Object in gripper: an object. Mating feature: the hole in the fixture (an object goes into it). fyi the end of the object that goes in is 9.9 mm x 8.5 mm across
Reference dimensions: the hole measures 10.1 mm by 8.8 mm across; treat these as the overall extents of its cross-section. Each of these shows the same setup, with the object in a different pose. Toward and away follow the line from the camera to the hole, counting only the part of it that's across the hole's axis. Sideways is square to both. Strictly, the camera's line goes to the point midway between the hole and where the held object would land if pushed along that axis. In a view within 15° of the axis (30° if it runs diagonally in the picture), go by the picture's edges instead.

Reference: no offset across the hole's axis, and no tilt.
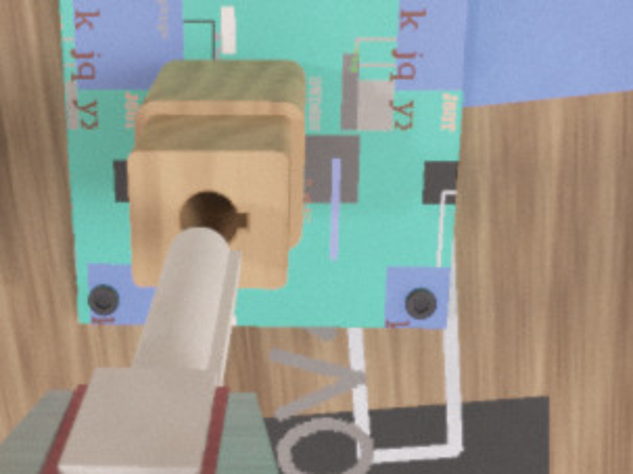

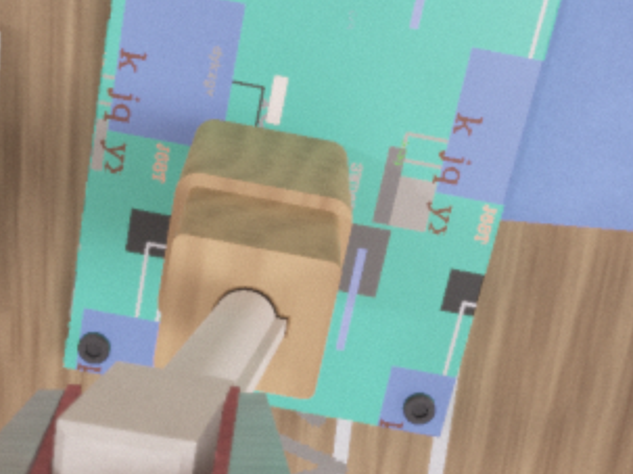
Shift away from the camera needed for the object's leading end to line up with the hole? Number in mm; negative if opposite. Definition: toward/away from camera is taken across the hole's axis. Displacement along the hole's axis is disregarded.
0

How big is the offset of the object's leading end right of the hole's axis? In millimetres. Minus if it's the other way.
0

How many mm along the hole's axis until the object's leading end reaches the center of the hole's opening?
1 mm

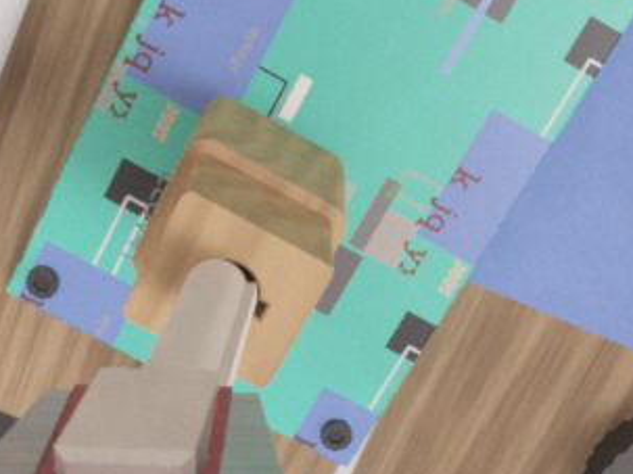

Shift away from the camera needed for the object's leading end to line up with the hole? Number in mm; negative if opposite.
1

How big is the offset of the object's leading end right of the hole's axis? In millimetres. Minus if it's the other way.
-2

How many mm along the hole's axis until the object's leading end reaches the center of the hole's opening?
1 mm

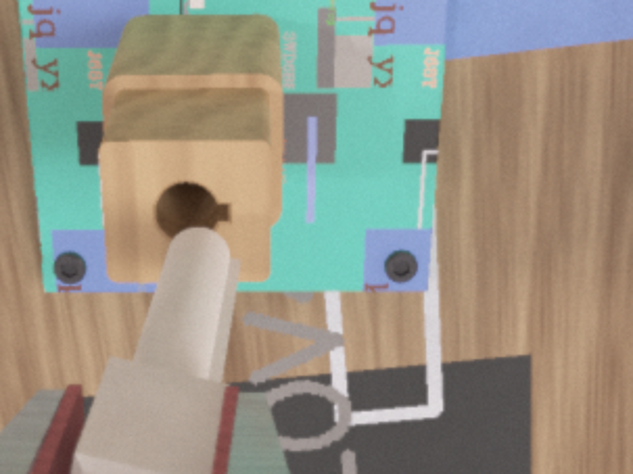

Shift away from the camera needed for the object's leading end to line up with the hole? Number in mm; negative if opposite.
-4

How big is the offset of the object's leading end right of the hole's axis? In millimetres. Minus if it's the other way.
2

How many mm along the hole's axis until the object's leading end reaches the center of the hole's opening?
6 mm

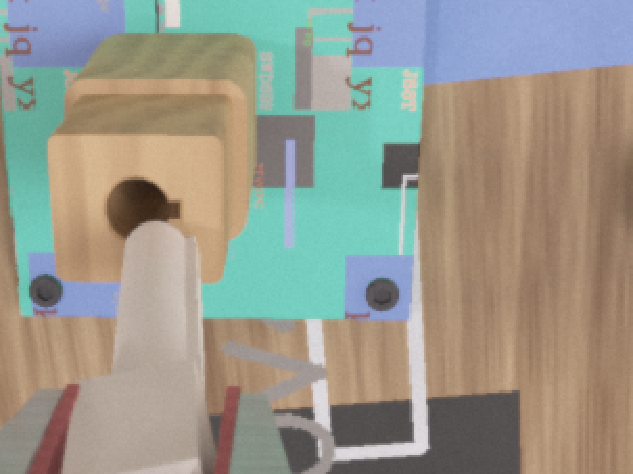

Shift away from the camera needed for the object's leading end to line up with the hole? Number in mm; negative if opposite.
-4

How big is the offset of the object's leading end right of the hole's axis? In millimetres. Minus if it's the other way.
4

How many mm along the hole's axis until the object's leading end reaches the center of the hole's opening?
2 mm
